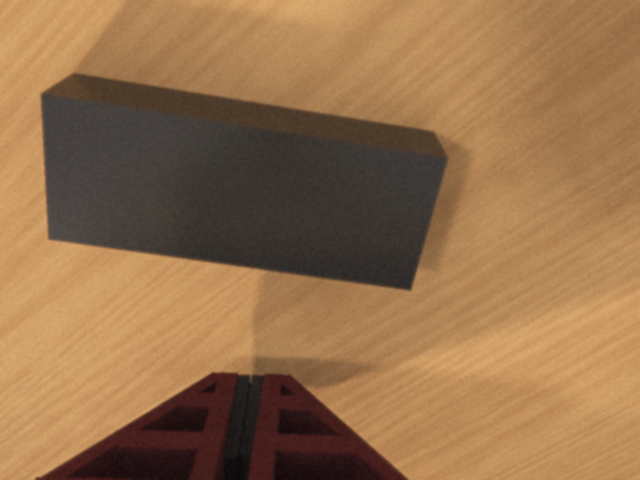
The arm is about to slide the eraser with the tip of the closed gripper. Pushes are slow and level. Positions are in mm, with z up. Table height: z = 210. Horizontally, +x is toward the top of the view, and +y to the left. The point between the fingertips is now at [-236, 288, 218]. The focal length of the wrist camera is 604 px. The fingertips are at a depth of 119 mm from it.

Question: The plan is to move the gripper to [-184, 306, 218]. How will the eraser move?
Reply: It slides, and turns clockwise by about 35° (seen from above).
